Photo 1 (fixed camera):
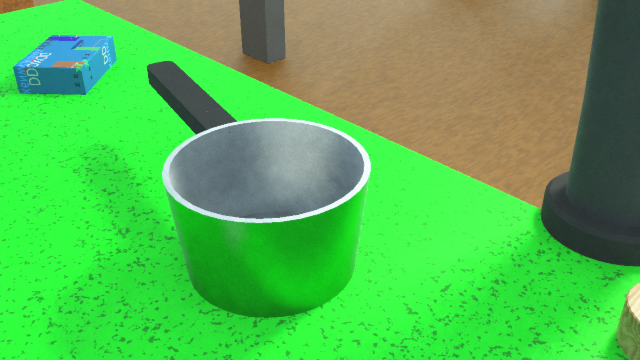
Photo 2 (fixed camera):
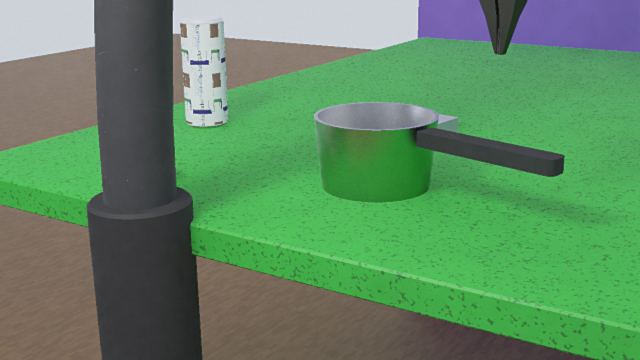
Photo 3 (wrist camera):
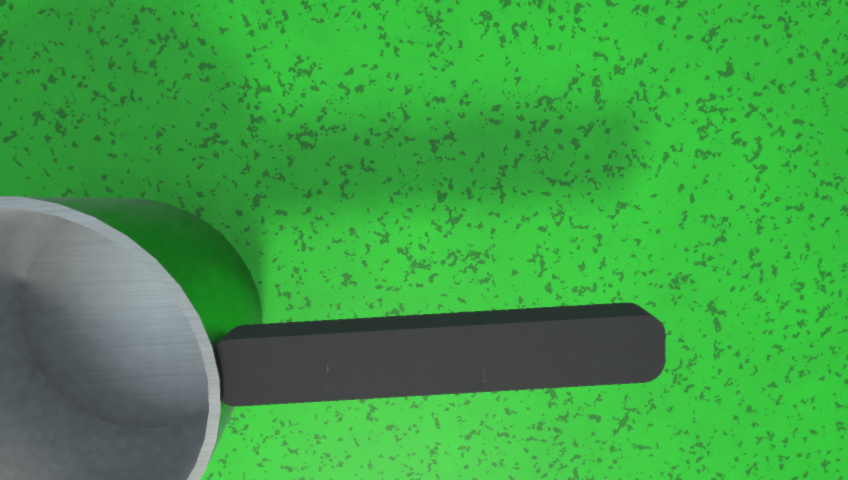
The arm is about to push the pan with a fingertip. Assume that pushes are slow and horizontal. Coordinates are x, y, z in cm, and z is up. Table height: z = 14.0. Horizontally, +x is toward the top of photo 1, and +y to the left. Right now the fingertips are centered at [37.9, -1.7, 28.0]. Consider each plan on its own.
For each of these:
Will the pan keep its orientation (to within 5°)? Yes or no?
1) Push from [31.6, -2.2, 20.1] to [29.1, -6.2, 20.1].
Yes
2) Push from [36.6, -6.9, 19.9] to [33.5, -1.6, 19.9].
No
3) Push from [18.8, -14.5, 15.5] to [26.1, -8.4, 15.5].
No
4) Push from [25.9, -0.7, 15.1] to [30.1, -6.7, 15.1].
No
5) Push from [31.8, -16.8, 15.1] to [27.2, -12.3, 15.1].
No
